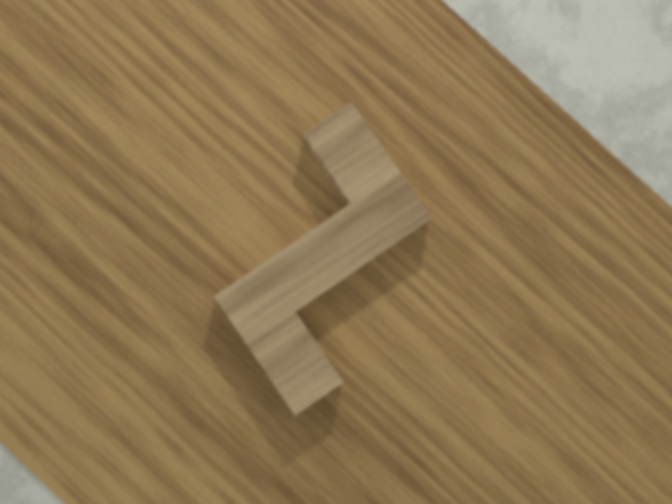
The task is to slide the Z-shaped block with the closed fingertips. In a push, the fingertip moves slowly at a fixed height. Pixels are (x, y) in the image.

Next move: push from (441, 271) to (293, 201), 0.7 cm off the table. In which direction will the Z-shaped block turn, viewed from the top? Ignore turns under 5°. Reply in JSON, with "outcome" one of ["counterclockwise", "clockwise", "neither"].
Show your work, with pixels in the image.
In the image, it goes mostly left.
The center of mass is at (322, 257).
The push's line passes above the center of mass.
Pushing left, above the center of mass, turns it counterclockwise.
Answer: {"outcome": "counterclockwise"}
